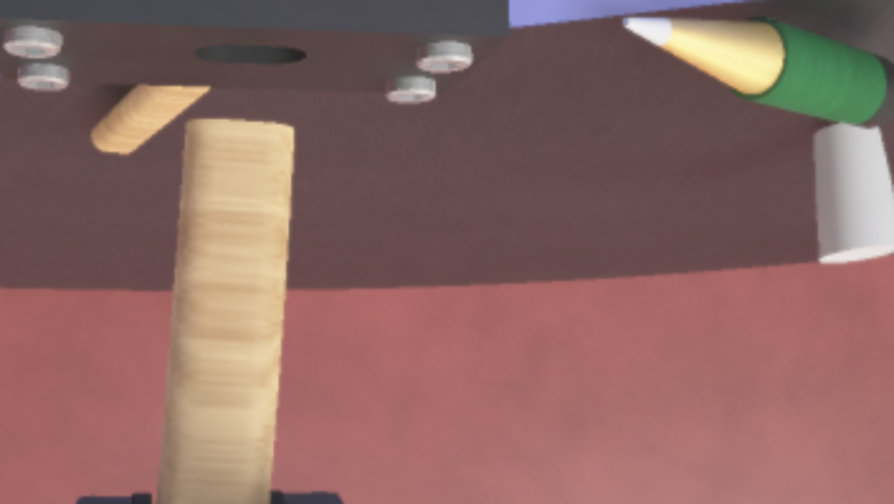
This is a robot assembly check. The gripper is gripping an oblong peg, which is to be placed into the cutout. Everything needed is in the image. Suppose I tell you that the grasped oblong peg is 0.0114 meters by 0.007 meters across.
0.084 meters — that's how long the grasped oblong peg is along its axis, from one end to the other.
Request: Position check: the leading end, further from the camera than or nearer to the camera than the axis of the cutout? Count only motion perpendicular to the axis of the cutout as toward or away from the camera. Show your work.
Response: Leading end at (240, 127), cutout at (250, 54)
Gap along the axis ≈ 7.1 mm
Pushed straight in, it lands at (241, 61)
Its miss has a component of 6.7 px further from the camera
Scale that way ≈ 2.38 px/mm
Offset = 6.7 / 2.38 = 2.8 mm
=> further
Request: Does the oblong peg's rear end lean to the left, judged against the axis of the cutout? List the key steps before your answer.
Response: Leading end at (240, 127)
30 mm back along its center line: (220, 414)
If it were straight, that would be at (232, 414)
The difference has a component of 12.6 px to the left
At about 9.88 px/mm, that's 12.6 / 9.88 = 1.3 mm
Its rear end leans asin(1.3 / 30) = 2° that way, so its leading end points to the right
=> yes
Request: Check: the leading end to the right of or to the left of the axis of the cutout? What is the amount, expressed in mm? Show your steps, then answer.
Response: Leading end at (240, 127), cutout at (250, 54)
Gap along the axis ≈ 7.1 mm
Pushed straight in, it lands at (241, 61)
Its miss has a component of 9.1 px to the left
Scale that way ≈ 9.48 px/mm
Offset = 9.1 / 9.48 = 1.0 mm
=> left, 1.0 mm
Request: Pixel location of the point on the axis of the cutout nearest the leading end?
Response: (249, 122)
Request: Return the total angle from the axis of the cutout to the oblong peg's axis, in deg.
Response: 2°
